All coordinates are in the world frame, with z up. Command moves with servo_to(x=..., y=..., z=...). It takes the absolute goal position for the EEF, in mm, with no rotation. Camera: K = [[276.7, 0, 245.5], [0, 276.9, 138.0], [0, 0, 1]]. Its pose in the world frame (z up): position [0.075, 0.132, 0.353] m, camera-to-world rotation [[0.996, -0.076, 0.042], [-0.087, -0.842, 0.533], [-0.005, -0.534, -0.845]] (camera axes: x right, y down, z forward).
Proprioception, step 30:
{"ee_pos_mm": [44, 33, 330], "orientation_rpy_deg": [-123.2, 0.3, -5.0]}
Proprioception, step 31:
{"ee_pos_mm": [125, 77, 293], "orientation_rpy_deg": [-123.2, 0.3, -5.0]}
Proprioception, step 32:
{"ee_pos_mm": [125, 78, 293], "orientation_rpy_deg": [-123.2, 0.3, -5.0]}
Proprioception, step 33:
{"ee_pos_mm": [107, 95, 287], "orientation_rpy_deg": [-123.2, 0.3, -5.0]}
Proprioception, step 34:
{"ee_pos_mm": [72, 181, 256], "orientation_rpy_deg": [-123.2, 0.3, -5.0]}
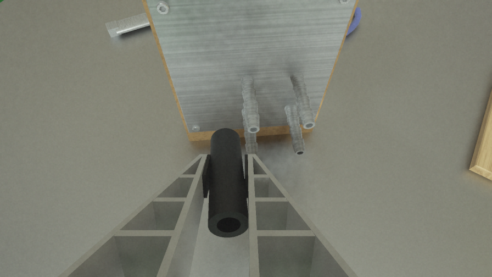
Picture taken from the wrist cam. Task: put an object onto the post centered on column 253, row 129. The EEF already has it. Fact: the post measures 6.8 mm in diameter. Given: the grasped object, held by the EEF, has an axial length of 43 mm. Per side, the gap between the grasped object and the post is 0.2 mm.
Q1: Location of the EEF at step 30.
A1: [44, 33, 330]
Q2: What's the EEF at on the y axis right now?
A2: 181
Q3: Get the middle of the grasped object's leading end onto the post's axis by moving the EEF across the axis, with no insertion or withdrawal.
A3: servo_to(x=85, y=181, z=255)
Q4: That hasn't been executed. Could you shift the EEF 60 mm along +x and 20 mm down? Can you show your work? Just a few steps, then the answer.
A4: Now at [72, 181, 256]
Move by [60, 0, -20]
x: 72 + 60 = 132
y: 181 + 0 = 181
z: 256 - 20 = 236
=> servo_to(x=132, y=181, z=236)
